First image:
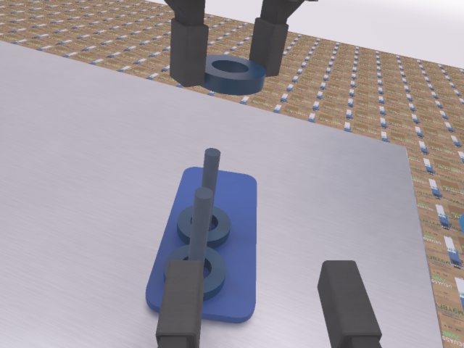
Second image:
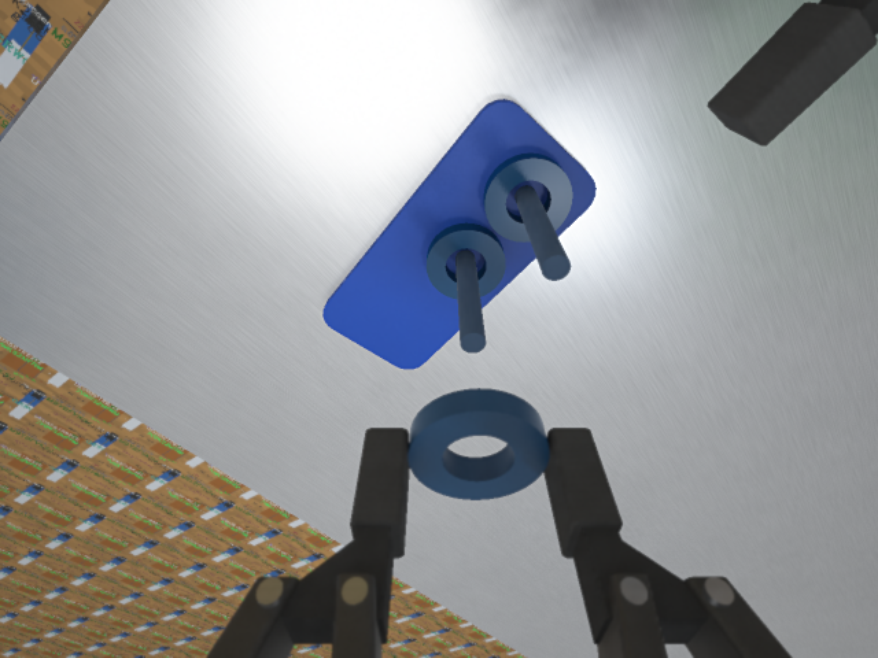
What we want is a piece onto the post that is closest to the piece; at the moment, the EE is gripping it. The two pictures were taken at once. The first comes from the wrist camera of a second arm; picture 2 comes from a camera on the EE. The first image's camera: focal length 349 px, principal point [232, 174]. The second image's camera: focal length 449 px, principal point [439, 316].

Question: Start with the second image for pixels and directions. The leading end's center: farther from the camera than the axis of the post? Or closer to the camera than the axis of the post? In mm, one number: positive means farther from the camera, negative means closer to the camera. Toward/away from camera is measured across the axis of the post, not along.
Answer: -4
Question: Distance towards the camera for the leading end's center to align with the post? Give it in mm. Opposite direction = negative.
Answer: -4
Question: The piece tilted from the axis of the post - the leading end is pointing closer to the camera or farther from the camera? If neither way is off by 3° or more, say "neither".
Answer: neither
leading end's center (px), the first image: [228, 81]
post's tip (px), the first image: [212, 152]
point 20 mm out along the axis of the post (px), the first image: [216, 120]
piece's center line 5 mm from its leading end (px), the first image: [229, 71]
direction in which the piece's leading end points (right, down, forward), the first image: [-0.14, 0.81, 0.56]
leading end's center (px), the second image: [476, 435]
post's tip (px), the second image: [473, 343]
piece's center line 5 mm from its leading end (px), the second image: [477, 451]
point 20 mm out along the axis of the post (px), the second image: [476, 384]
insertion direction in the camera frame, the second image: [0.00, -0.58, 0.81]
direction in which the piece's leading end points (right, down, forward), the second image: [0.01, -0.58, 0.81]
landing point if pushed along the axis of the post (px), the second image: [468, 335]
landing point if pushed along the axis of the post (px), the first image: [218, 154]
